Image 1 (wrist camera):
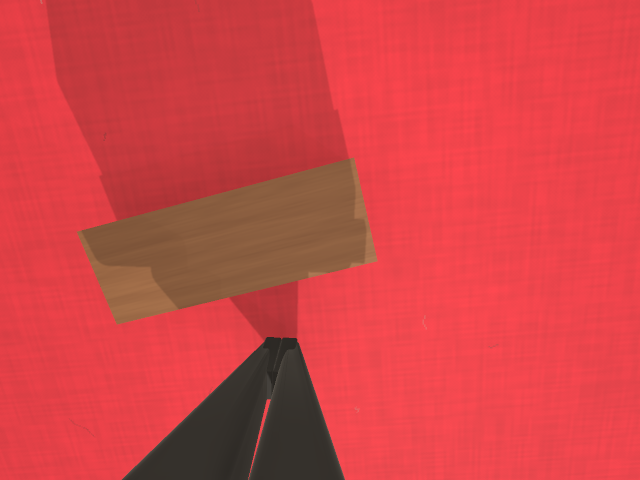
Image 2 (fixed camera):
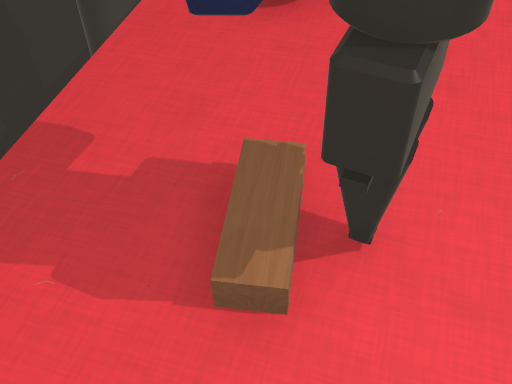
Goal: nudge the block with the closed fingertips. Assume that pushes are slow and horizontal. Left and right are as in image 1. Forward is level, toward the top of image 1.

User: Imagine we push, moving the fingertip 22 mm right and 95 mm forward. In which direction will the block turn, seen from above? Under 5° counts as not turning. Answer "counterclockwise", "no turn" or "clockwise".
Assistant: counterclockwise

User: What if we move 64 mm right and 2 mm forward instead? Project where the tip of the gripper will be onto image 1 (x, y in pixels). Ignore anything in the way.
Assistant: (403, 346)
